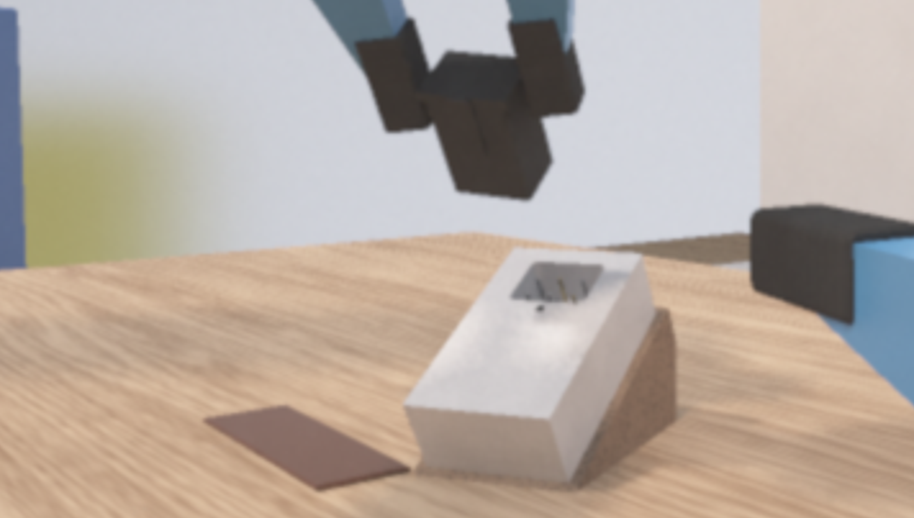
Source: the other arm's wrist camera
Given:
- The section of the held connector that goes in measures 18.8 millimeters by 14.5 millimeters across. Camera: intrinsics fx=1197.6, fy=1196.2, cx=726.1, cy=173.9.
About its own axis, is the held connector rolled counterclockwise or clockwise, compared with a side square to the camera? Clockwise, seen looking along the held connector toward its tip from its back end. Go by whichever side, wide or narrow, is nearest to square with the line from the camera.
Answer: Clockwise

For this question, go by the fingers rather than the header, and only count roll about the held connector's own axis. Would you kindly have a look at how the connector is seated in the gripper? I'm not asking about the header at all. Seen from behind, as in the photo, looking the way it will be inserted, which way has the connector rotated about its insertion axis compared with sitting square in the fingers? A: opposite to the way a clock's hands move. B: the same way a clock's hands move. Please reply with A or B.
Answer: B

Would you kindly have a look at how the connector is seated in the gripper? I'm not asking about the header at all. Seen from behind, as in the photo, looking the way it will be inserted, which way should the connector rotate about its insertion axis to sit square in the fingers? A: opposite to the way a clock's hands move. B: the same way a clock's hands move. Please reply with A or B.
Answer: A

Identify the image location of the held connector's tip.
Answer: (505, 176)

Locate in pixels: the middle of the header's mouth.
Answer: (557, 281)

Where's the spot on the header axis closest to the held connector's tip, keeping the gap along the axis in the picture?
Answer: (526, 170)

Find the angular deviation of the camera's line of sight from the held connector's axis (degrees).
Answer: 51 degrees

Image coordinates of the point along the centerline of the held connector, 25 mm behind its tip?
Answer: (478, 88)

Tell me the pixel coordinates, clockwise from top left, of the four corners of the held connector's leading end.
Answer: (480, 150), (555, 159), (530, 203), (453, 193)

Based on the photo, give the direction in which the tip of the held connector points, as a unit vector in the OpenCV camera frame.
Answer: [0.10, 0.74, 0.66]

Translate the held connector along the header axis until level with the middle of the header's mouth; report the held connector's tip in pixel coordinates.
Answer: (537, 287)

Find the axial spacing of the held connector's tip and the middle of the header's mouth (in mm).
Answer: 31 mm

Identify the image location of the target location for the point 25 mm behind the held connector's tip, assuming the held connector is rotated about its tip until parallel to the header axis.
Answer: (475, 77)

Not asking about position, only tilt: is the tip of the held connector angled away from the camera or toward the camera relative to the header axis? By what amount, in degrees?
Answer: Away, 11 degrees

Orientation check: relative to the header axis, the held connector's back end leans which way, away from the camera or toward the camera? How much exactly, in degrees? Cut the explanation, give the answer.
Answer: Toward, 11 degrees
